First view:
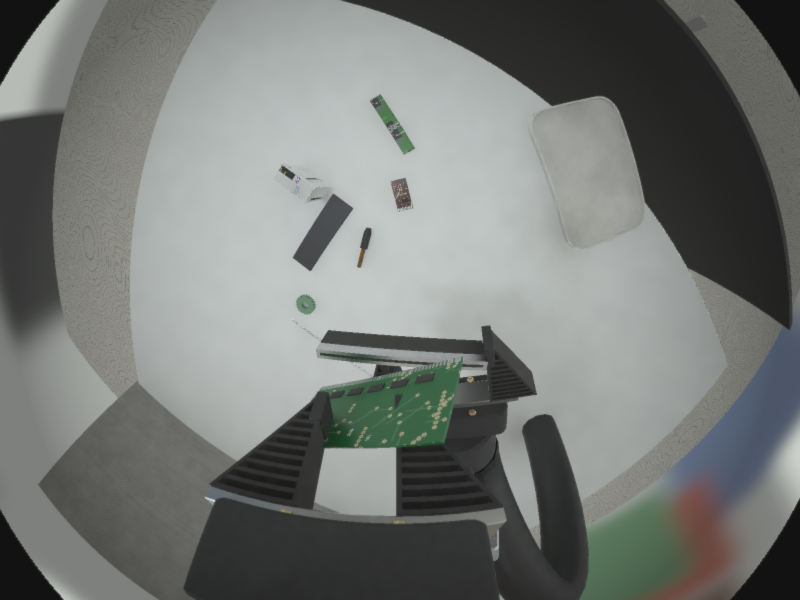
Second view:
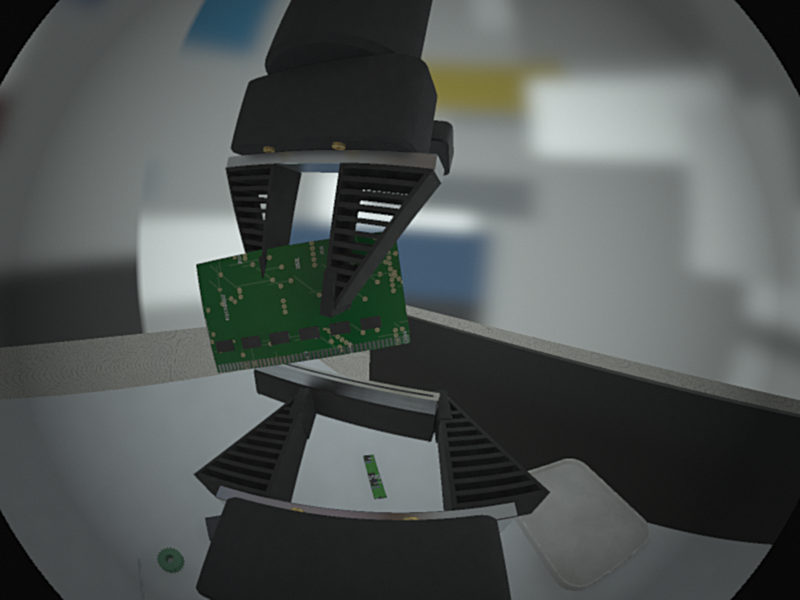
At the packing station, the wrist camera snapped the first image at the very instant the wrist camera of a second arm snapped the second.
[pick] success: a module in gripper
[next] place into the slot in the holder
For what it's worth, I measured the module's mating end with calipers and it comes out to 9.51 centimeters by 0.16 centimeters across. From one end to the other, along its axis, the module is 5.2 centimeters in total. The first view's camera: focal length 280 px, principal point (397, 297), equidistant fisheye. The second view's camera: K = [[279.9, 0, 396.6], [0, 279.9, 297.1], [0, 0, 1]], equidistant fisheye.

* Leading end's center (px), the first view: (382, 376)
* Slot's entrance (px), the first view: (399, 361)
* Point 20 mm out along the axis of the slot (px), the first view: (395, 385)
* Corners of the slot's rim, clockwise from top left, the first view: (322, 352), (479, 364), (479, 367), (323, 355)
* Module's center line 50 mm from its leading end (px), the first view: (341, 443)
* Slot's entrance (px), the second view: (332, 376)
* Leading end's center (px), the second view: (309, 360)
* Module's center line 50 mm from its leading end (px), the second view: (290, 250)
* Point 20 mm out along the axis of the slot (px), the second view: (331, 336)
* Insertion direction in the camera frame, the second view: [-0.05, 0.98, 0.19]
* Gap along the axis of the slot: 8.3 mm
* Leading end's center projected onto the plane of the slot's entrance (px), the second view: (310, 376)
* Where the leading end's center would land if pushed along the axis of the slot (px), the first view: (384, 367)

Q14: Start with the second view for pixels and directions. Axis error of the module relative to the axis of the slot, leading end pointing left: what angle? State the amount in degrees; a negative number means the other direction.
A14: -10

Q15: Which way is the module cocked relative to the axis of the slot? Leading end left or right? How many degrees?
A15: Right, 10 degrees

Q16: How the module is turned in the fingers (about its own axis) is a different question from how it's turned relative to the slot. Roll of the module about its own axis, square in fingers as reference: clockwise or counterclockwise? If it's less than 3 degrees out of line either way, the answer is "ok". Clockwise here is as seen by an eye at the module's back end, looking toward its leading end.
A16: Counterclockwise

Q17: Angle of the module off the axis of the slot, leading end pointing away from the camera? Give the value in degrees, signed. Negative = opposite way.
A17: -7

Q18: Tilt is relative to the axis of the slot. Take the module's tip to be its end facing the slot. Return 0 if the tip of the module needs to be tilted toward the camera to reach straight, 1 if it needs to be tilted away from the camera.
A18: 1

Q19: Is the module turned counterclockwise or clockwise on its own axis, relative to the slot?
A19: Counterclockwise

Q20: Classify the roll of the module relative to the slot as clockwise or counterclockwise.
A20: Counterclockwise

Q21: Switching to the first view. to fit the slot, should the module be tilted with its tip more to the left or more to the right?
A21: left

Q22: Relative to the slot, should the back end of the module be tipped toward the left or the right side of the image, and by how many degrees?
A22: Toward the right side, 12 degrees

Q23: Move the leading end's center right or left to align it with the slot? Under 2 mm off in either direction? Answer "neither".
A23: Right

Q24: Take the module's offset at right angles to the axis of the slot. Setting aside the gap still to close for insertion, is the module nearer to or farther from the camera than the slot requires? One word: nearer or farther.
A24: farther

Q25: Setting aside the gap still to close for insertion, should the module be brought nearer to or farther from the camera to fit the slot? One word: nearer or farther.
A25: nearer
